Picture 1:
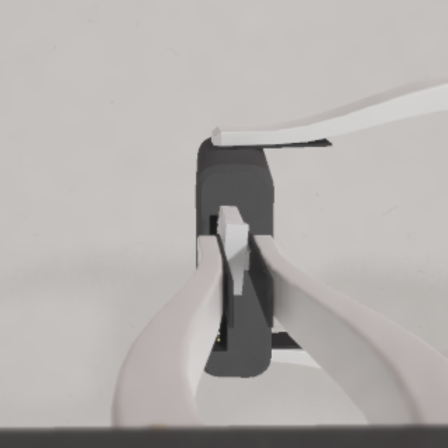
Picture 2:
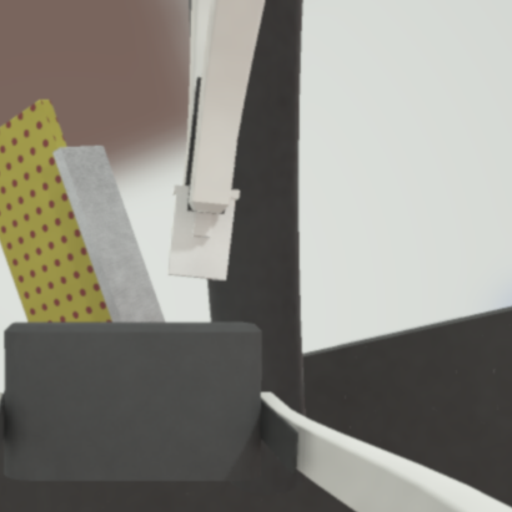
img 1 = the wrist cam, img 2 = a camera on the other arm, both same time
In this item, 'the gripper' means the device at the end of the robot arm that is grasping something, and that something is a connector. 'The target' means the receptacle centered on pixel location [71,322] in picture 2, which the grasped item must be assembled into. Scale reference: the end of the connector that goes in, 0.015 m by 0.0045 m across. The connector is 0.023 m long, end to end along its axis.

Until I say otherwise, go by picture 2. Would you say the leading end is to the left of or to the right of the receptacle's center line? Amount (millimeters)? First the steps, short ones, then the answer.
Leading end at (195, 277), receptacle at (71, 322)
Gap along the axis ≈ 11.9 mm
Pushed straight in, it lands at (195, 322)
Its miss has a component of 123.9 px right
Scale that way ≈ 3.8 px/mm
Offset = 123.9 / 3.8 = 32.6 mm
Final answer: right, 32.6 mm
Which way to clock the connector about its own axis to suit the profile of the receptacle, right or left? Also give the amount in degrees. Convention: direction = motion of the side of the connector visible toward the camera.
right, 6°
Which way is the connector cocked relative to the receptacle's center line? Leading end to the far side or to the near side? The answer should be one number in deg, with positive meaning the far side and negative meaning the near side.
3
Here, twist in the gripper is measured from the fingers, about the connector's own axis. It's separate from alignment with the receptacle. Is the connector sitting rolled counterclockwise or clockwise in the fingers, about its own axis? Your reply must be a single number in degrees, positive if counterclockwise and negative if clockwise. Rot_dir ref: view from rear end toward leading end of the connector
-6
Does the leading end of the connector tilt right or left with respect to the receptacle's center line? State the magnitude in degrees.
left, 6°
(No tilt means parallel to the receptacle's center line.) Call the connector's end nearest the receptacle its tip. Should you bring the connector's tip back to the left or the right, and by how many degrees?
The right, 6°
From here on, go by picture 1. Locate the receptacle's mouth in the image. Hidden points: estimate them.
(218, 326)
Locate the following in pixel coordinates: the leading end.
(225, 233)
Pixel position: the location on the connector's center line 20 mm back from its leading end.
(232, 255)
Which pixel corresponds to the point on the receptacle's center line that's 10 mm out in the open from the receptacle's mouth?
(219, 343)
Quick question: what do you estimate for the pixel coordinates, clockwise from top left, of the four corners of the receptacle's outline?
(209, 301), (227, 301), (227, 351), (209, 351)
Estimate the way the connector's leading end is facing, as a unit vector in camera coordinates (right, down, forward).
[0.02, -0.13, 0.99]
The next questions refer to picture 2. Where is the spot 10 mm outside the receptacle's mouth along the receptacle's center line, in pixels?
(71, 284)
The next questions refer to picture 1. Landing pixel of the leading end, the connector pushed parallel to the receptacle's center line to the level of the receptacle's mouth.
(224, 218)
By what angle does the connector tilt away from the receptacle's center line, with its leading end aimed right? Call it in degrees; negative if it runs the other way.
-4
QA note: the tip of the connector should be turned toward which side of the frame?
Right
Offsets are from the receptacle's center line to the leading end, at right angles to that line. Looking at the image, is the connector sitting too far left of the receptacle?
No
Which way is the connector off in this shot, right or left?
It's off to the right.
